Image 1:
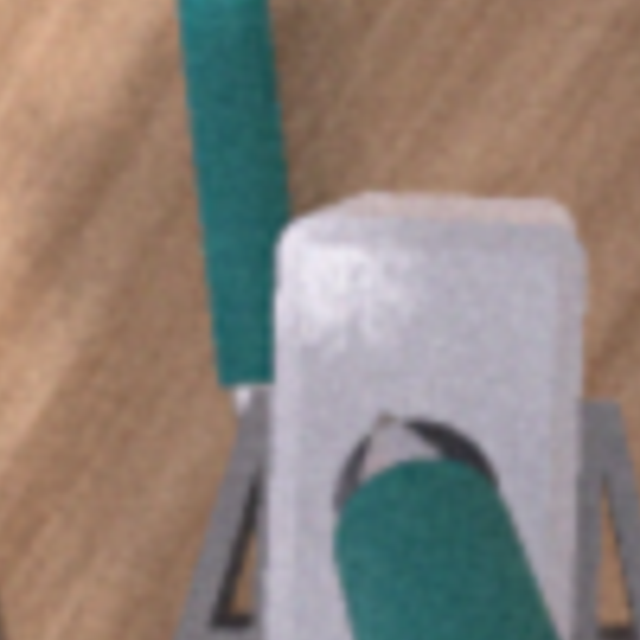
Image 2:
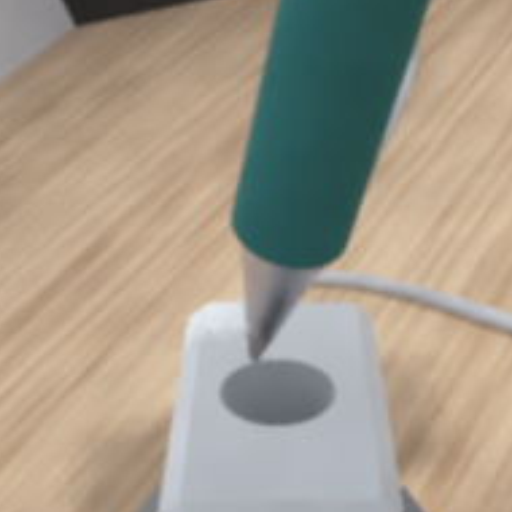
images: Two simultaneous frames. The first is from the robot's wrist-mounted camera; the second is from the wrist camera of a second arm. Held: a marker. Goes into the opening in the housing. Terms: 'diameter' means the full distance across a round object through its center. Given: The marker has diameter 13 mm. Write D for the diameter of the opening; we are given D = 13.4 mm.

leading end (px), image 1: [384, 418]
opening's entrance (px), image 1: [417, 502]
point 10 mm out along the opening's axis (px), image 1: [411, 523]
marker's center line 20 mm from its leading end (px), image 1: [419, 529]
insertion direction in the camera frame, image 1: [-0.02, -0.04, 1.00]
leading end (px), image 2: [254, 356]
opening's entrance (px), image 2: [277, 390]
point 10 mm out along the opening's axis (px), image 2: [277, 316]
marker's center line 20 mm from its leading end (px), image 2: [287, 238]
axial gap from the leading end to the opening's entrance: 0 mm
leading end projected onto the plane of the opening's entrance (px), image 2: [254, 359]
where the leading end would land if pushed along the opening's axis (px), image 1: [384, 418]
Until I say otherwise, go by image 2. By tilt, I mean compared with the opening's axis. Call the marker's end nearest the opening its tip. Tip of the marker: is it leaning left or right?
Left.
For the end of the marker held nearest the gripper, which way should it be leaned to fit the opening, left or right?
left
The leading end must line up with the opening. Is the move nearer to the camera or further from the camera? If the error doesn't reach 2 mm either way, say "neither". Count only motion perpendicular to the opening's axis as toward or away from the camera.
nearer
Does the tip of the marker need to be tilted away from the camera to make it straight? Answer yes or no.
no
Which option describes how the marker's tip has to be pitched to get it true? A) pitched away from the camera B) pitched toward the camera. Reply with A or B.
B
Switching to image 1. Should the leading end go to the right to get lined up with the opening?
yes
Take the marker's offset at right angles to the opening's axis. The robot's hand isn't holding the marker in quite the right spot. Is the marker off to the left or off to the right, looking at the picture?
It's off to the left.
